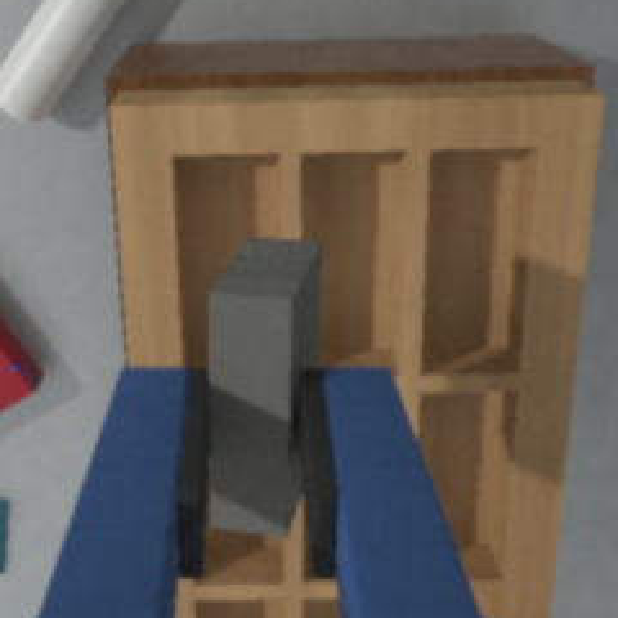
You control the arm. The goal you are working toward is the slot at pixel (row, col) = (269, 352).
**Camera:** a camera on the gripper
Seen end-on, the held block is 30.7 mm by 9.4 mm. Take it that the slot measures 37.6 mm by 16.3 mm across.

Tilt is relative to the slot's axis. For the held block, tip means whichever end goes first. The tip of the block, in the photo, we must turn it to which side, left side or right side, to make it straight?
left
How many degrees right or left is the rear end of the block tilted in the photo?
13° left.
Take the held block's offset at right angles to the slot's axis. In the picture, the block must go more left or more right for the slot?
More right
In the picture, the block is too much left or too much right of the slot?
Too much left
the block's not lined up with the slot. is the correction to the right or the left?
to the right
